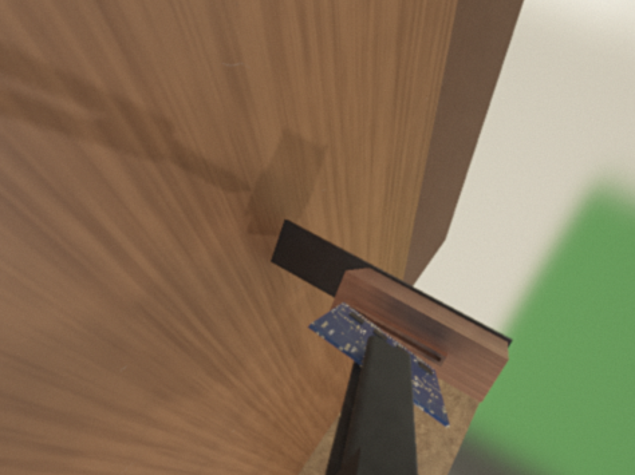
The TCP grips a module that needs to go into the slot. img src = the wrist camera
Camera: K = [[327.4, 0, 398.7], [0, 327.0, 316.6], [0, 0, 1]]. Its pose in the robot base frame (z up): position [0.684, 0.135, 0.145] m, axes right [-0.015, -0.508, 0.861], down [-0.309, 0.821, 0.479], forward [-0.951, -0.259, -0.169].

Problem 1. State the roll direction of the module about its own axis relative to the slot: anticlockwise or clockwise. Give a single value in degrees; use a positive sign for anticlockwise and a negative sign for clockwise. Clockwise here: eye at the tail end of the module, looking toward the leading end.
-11
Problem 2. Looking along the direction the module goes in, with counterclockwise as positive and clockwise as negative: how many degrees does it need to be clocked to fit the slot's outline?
11°
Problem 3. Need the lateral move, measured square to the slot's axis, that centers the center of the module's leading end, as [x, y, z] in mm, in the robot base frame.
[0.0, 0.0, -1.3]
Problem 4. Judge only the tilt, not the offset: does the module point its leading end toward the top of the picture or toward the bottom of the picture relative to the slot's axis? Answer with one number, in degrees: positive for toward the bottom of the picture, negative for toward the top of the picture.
2
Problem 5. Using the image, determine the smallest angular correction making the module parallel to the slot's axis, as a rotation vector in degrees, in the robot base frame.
[-7, 11, 8]
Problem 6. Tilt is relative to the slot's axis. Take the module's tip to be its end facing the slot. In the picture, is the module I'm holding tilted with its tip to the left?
Yes
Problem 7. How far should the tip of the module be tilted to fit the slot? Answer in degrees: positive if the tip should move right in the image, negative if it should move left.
+16°
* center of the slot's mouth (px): (391, 332)
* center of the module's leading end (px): (389, 337)
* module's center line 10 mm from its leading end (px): (388, 341)
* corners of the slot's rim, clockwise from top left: (346, 304), (441, 358), (439, 362), (344, 308)
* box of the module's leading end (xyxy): [343, 303, 433, 370]
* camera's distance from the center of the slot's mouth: 18.3 cm
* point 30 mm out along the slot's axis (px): (371, 347)
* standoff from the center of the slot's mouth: 8 mm
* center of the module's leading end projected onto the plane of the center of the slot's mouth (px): (393, 333)
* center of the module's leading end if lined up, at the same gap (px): (387, 336)
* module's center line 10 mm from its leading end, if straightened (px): (382, 342)
